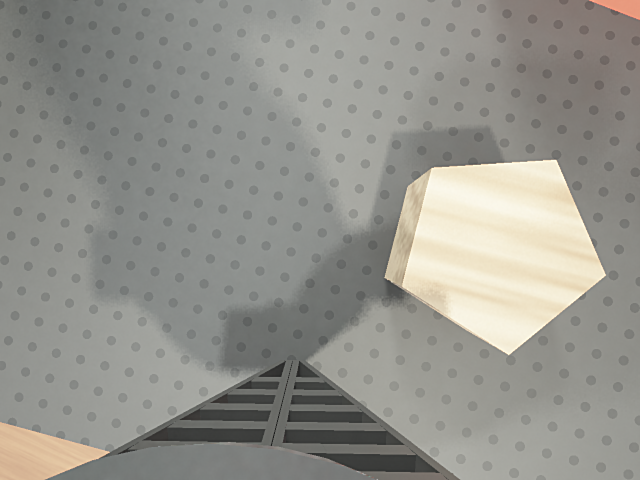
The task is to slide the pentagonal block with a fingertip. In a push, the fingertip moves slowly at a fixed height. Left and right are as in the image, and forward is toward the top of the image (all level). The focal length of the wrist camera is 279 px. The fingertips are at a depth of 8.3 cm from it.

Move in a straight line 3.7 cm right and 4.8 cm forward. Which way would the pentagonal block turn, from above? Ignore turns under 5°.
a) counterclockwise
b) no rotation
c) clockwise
c
